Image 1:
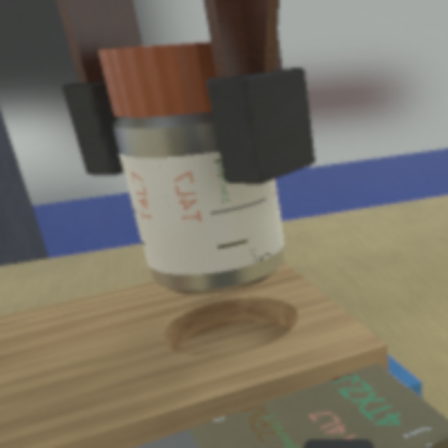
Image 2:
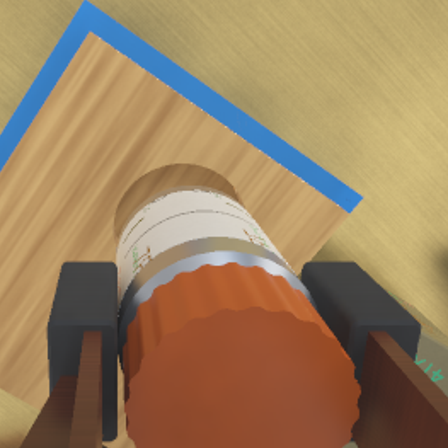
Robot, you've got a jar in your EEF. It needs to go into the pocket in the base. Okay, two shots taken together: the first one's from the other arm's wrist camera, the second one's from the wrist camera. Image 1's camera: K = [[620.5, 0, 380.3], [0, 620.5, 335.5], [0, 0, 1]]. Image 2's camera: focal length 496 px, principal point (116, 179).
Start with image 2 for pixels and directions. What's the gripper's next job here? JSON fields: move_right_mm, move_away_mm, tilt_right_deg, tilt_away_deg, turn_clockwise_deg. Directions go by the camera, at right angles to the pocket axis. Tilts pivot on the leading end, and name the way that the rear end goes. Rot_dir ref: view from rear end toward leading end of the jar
{"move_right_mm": 0.1, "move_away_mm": 0.2, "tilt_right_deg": 0, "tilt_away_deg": 0, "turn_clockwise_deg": 0}
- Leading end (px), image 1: (221, 272)
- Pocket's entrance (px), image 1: (231, 323)
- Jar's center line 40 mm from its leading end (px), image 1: (185, 93)
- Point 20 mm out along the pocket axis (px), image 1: (216, 246)
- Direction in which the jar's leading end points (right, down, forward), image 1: [0.07, 0.89, 0.45]
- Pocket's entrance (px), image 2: (180, 228)
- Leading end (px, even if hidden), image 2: (187, 250)
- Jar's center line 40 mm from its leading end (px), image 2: (226, 364)
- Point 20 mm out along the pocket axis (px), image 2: (192, 263)
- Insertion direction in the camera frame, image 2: [0.00, -0.27, 0.96]
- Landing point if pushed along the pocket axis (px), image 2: (179, 227)
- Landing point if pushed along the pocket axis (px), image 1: (231, 323)
